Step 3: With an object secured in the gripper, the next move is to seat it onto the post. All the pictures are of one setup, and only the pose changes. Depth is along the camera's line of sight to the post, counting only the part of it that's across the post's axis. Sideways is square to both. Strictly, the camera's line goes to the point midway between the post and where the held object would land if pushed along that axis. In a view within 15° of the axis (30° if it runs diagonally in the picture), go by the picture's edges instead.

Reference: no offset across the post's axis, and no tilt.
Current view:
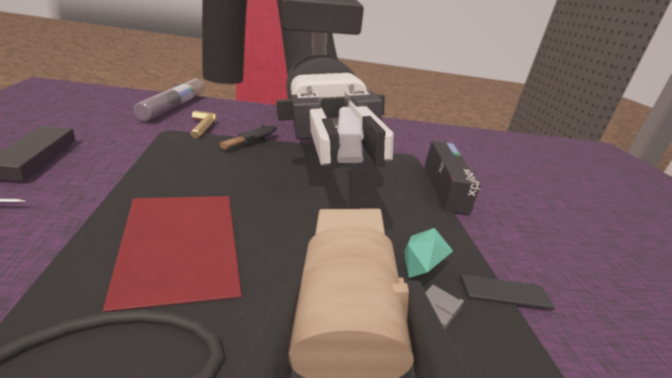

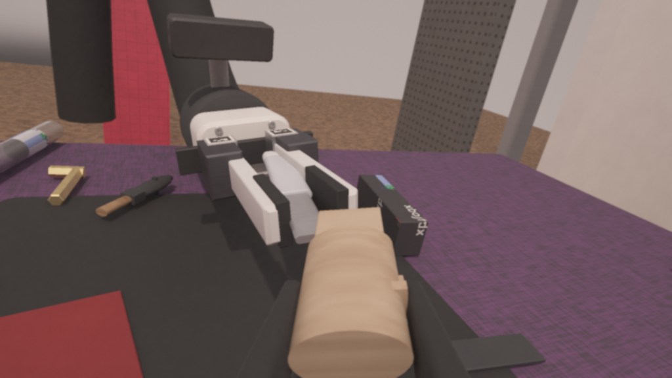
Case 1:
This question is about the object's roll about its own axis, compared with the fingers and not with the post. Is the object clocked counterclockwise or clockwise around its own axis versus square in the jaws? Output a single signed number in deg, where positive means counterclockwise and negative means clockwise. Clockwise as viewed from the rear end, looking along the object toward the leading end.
4

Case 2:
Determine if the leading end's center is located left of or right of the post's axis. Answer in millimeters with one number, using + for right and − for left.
13.9

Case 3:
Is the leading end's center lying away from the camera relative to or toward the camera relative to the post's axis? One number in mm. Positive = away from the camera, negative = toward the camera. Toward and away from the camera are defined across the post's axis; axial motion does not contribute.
-0.5

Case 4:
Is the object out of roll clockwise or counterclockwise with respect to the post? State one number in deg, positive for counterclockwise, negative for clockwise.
4
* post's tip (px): (313, 237)

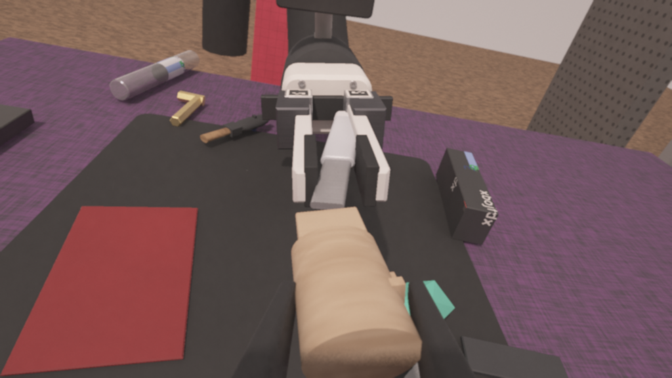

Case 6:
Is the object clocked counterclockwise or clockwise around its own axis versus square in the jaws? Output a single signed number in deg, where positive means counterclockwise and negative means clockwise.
0

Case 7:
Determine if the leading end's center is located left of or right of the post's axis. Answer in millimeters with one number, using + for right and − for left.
1.4

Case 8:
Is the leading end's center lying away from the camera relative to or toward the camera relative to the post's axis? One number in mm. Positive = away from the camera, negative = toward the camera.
-1.4

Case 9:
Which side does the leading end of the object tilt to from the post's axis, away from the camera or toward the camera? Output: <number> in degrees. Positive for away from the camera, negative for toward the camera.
8

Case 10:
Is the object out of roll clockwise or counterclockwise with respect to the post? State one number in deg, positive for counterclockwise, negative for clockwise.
3
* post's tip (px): (327, 206)

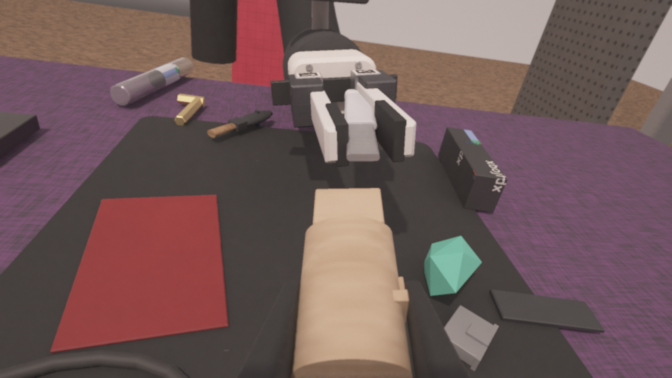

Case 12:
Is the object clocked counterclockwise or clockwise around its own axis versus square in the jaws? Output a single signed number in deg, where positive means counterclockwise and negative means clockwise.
0

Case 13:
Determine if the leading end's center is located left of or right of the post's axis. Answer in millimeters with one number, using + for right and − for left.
-6.2

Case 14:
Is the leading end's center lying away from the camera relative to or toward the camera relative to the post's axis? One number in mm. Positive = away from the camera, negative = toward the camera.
4.2

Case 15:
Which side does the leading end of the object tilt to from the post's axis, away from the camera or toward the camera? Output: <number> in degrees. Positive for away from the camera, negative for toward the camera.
-12

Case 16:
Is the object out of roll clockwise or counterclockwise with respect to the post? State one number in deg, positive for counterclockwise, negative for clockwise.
0
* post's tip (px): (363, 157)
